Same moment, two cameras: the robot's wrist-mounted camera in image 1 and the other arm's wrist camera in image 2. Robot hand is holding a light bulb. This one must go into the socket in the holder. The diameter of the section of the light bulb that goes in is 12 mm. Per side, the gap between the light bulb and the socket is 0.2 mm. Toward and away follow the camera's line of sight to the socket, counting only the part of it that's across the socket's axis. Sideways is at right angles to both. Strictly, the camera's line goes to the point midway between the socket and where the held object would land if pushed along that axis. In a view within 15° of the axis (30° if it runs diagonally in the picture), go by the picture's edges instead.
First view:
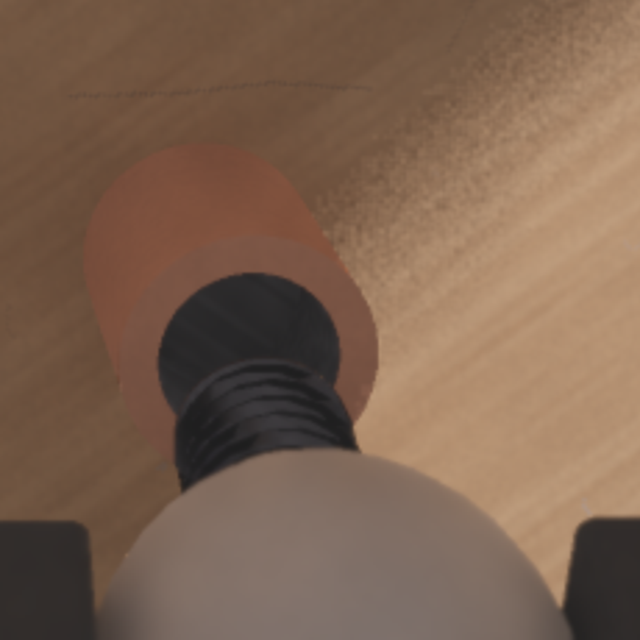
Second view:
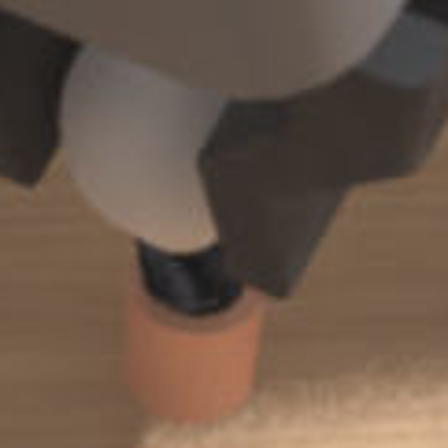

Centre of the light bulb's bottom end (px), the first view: [260, 433]
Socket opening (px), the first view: [249, 360]
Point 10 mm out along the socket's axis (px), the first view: [281, 428]
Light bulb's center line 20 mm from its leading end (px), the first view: [309, 622]
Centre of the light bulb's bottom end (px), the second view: [186, 274]
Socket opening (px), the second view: [197, 279]
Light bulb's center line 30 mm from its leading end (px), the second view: [175, 105]
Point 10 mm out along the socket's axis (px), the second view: [202, 225]
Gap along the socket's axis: 4 mm
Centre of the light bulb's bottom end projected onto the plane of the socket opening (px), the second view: [184, 295]
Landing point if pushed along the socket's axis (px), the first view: [248, 405]

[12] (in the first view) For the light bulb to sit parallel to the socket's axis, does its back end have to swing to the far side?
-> No

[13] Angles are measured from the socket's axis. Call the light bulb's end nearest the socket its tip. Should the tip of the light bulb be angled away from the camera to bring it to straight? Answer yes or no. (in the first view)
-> yes

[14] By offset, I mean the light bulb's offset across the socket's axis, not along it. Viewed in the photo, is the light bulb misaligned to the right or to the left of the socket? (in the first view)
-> Left

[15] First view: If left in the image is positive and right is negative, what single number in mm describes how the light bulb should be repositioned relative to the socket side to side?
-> -1 mm

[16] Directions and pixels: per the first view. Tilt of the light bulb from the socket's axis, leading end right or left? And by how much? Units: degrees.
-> Right, 6°

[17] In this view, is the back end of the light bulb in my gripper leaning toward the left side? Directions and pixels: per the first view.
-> Yes

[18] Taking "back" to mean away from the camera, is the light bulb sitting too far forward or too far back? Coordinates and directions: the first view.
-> too far back
